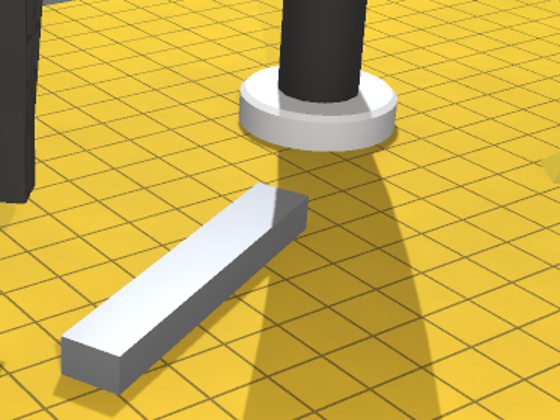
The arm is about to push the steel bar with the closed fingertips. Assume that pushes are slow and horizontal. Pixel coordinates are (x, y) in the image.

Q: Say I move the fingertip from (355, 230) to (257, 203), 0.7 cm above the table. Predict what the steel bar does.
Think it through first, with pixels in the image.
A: In the image, it goes mostly left.
The center of mass is at (197, 276).
The push's line passes above the center of mass.
Pushing left, above the center of mass, turns it counterclockwise.
Answer: It slides, and turns counterclockwise by about 15° (seen from above).
